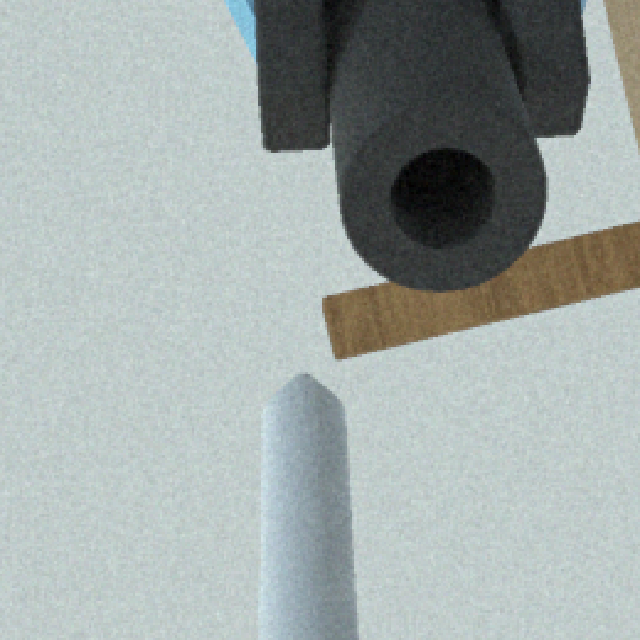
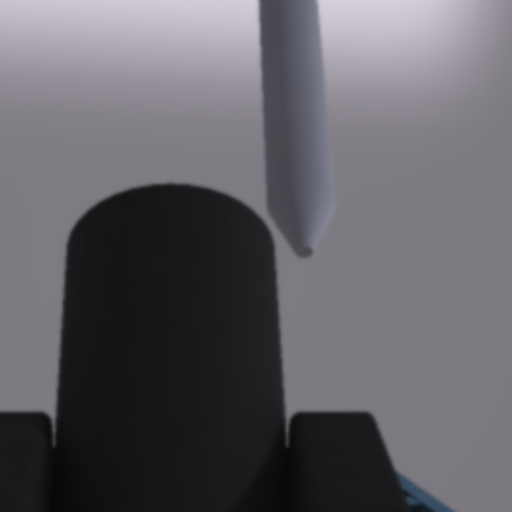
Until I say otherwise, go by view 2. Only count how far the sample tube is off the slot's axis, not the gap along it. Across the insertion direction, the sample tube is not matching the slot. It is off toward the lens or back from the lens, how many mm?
Back from the lens, 15.0 mm.
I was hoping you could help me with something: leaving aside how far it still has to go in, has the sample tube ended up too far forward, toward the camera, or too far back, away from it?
back
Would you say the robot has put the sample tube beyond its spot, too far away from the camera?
Yes
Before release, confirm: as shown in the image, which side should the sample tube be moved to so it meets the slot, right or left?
Left
